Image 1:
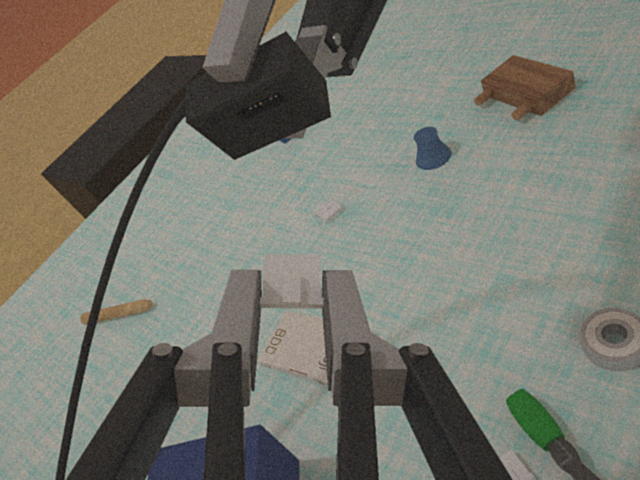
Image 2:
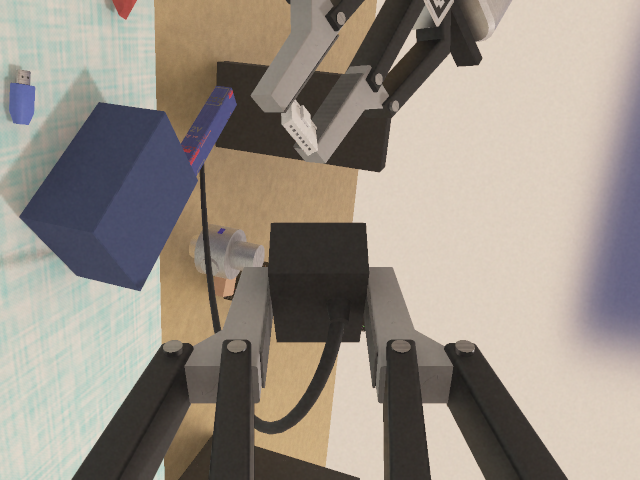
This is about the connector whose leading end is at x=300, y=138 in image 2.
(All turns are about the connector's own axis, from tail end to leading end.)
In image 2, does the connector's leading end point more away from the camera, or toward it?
toward

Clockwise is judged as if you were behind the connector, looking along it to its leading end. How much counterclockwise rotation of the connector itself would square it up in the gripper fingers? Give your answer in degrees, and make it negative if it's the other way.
0.0
